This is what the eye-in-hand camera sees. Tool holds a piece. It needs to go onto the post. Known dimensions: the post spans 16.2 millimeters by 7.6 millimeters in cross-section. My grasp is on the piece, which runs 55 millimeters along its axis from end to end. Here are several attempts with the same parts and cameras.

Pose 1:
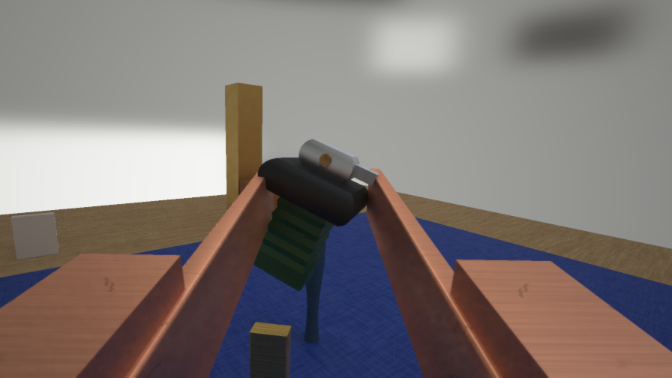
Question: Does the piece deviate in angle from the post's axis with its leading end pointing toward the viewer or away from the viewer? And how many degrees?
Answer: Away, 7°
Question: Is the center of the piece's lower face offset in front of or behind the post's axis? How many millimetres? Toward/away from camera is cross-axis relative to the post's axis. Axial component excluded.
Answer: In front, 0.9 mm
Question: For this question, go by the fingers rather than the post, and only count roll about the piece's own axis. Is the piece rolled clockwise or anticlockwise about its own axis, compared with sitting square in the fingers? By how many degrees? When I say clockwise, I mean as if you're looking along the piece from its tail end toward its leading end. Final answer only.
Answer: Clockwise, 19°
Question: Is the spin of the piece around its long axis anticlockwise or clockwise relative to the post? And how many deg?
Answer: Clockwise, 10°
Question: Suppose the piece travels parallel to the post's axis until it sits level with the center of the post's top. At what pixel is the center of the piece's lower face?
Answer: (281, 329)

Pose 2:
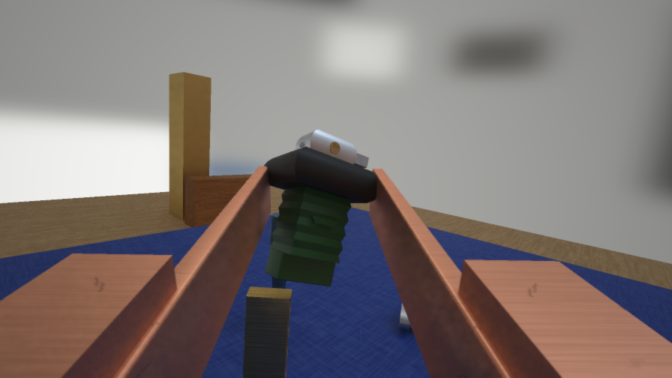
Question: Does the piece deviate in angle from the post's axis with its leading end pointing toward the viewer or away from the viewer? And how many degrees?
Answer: Toward, 18°
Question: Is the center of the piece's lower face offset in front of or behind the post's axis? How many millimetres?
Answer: In front, 1.8 mm
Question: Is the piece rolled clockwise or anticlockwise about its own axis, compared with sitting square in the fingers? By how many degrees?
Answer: Anticlockwise, 29°
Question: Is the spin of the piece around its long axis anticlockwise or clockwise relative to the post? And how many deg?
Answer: Anticlockwise, 26°
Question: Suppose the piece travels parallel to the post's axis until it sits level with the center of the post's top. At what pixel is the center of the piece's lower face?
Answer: (296, 295)

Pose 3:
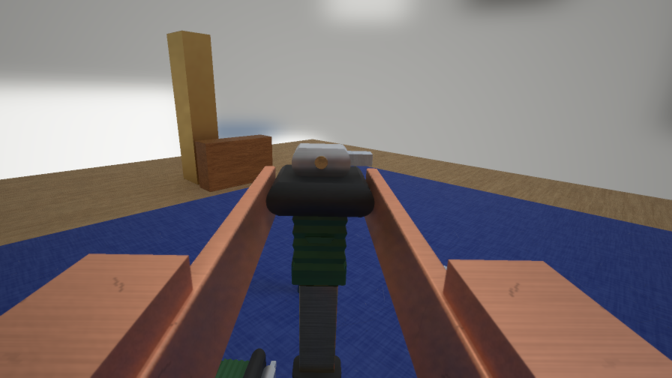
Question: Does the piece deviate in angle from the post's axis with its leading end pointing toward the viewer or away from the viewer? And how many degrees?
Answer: 0°
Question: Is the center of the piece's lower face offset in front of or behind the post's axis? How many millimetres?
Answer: 0.0 mm
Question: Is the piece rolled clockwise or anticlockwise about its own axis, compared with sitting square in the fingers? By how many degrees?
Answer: 0°
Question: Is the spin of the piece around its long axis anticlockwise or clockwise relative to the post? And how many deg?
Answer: 0°
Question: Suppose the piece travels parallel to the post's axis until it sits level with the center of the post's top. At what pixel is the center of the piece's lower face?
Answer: (318, 281)

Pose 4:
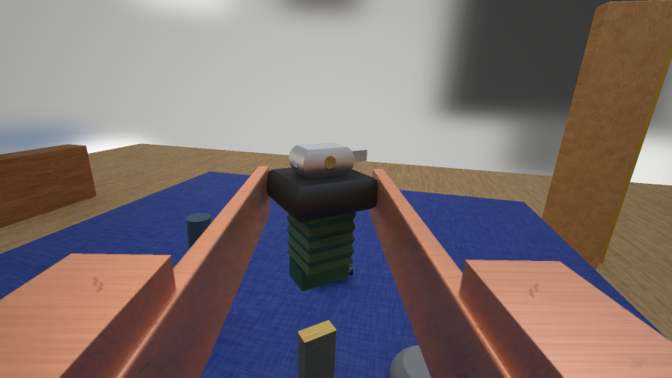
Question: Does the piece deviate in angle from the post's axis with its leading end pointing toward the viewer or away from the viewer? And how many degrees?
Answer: 0°
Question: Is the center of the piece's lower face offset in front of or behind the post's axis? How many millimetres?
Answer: Behind, 0.3 mm
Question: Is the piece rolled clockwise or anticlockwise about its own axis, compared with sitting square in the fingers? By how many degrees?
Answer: Anticlockwise, 28°
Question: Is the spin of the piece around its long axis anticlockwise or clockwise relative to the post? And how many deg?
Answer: 0°
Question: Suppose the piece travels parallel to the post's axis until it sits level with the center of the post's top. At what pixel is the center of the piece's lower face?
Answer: (317, 330)

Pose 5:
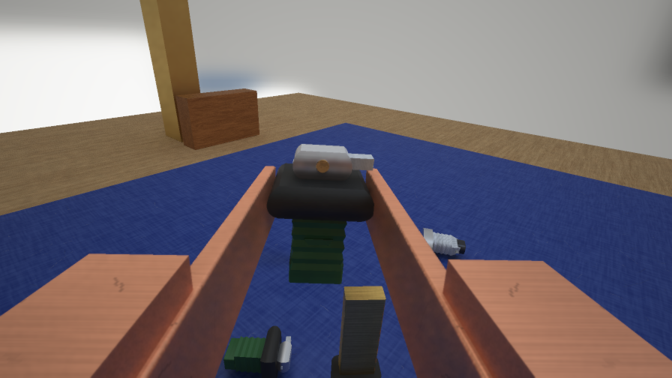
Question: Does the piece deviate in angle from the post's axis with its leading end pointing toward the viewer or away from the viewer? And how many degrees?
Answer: Toward, 4°
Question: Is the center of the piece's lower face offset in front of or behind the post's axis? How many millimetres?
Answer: Behind, 7.9 mm
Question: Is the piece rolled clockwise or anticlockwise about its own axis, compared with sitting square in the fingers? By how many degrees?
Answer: Anticlockwise, 1°
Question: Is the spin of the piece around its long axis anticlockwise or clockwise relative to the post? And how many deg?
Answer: Clockwise, 1°
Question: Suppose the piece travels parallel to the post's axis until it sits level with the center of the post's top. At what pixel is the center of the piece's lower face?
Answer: (315, 275)

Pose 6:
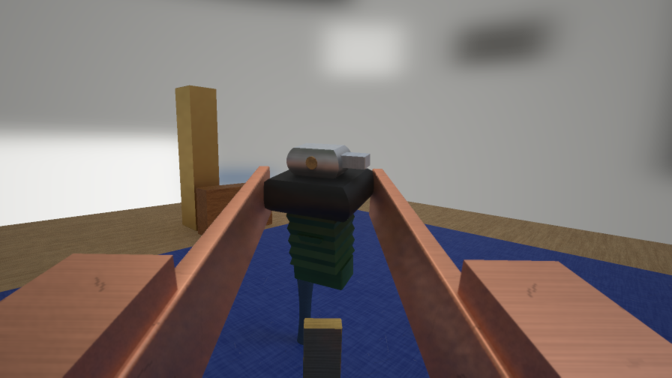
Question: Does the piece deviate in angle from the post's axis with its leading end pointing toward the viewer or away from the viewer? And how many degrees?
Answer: Away, 9°
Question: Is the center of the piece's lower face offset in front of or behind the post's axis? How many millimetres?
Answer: Behind, 2.7 mm
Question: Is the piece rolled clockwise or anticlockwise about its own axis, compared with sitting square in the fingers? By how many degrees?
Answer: Clockwise, 26°
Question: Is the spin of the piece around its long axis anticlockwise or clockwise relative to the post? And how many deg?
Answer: Clockwise, 26°
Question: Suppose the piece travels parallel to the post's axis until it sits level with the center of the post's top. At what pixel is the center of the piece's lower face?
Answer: (323, 319)

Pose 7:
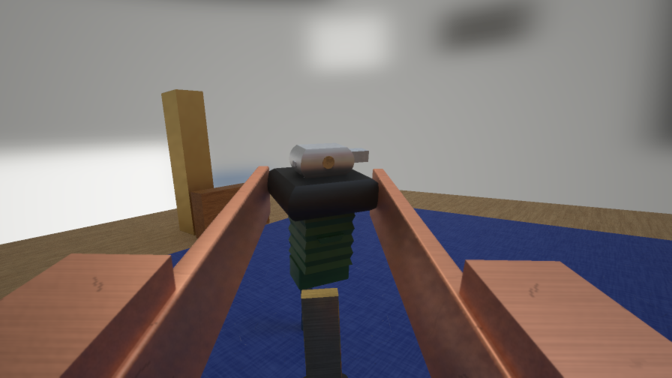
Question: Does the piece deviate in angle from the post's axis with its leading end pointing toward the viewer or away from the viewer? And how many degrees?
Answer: Away, 8°
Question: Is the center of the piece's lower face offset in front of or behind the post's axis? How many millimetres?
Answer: In front, 3.4 mm
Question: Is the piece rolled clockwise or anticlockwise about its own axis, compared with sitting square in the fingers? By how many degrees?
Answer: Anticlockwise, 23°
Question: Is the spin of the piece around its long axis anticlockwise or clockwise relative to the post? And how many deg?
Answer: Anticlockwise, 22°
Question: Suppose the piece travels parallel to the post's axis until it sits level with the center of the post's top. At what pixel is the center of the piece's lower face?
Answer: (320, 296)

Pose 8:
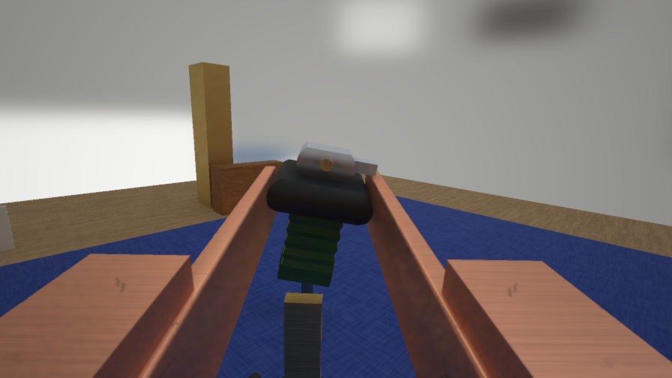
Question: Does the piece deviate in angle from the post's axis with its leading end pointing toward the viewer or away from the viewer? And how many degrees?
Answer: Away, 7°
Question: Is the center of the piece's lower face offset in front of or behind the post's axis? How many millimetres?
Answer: Behind, 1.6 mm
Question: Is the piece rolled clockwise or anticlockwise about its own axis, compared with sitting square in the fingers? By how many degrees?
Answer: Clockwise, 1°
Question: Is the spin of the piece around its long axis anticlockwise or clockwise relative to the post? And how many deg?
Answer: Anticlockwise, 3°
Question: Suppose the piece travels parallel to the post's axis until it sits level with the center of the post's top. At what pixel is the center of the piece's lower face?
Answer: (304, 295)
